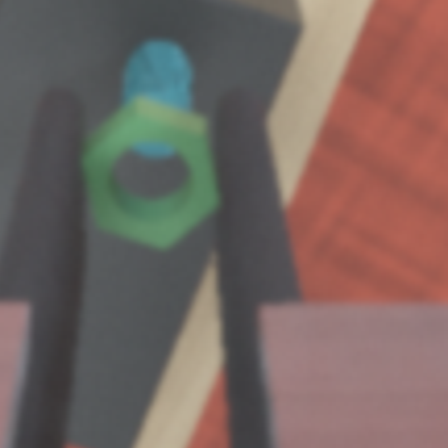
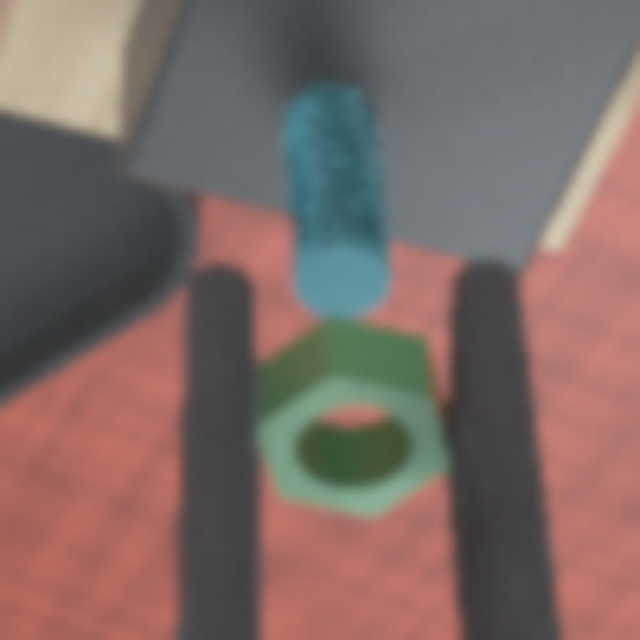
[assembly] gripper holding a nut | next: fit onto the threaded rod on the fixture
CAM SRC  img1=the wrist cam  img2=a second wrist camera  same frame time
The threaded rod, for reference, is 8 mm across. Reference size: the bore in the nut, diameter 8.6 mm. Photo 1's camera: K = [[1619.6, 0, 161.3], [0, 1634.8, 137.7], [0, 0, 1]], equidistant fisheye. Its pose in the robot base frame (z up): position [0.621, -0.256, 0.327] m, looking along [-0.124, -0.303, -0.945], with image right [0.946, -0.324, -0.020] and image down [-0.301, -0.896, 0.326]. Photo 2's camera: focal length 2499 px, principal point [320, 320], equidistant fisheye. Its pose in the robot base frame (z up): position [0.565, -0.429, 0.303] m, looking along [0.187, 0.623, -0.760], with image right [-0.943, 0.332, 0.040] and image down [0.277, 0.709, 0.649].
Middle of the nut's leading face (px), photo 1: [151, 161]
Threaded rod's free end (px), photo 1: [154, 125]
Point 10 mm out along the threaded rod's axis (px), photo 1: [152, 155]
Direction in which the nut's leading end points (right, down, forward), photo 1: [0.01, -0.29, 0.96]
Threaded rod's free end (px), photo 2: [342, 283]
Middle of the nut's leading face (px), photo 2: [350, 383]
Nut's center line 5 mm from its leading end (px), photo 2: [352, 431]
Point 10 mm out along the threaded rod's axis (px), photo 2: [349, 369]
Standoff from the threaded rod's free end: 11.6 mm
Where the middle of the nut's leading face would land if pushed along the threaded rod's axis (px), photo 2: [342, 282]
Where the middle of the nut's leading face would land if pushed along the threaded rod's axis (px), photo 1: [154, 126]

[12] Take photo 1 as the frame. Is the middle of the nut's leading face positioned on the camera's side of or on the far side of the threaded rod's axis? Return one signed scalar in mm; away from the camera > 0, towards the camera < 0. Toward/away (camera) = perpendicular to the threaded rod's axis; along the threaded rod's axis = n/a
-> 0.1
